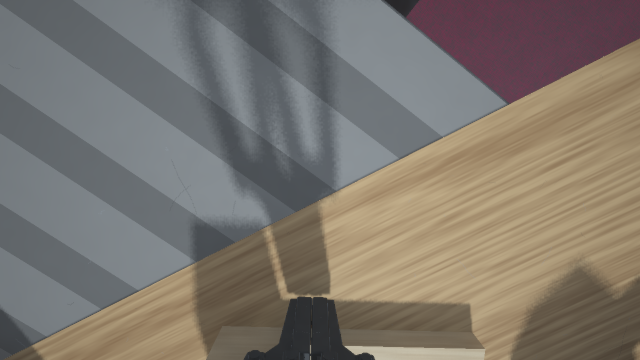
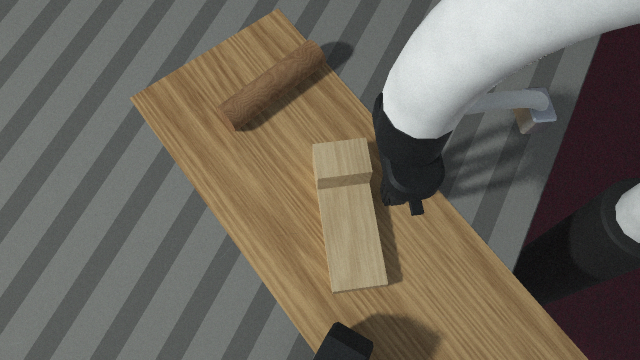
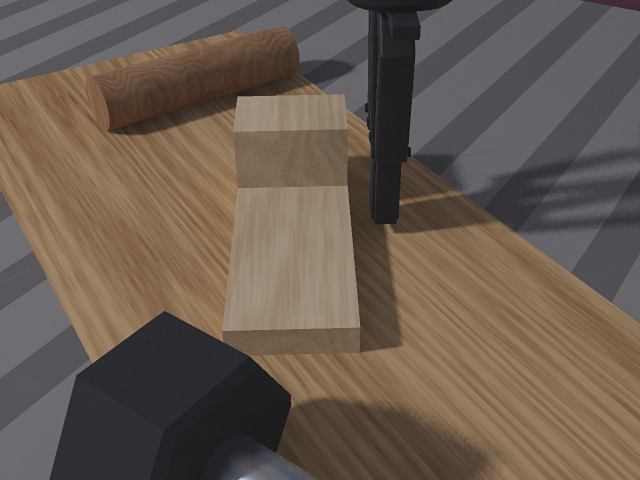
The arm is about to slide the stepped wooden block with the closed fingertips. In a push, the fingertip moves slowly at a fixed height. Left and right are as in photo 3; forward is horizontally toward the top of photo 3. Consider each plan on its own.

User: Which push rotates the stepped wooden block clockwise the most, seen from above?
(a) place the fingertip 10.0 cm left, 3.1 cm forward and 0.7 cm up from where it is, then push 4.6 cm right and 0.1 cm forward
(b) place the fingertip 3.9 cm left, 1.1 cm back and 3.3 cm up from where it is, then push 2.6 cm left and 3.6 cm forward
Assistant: (a)

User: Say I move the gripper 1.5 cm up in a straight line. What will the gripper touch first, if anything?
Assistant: Nothing

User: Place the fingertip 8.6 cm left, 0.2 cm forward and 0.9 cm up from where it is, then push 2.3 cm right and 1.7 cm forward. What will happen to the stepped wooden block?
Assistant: It slides, and turns clockwise by about 15° (seen from above).

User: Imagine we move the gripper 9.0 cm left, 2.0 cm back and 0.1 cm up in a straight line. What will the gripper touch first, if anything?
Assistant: The stepped wooden block

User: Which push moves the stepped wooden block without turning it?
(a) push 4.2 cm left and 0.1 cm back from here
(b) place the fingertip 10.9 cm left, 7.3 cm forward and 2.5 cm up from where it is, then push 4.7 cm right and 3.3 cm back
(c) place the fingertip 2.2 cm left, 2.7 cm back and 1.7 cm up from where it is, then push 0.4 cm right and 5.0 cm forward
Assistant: (a)

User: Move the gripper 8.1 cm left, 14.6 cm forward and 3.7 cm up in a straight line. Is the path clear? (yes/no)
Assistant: no

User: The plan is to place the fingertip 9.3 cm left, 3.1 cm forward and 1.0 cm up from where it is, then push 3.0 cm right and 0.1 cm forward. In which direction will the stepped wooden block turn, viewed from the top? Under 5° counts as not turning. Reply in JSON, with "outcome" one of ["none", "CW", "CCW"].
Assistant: {"outcome": "CW"}

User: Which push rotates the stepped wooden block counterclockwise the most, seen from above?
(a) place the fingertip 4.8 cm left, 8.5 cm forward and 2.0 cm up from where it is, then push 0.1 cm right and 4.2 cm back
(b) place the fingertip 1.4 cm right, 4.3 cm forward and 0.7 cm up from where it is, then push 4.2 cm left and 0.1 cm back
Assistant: (b)

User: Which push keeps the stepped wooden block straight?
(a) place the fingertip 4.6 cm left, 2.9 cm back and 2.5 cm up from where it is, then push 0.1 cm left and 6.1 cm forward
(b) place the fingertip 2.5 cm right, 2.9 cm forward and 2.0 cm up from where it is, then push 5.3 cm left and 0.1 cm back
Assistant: (a)
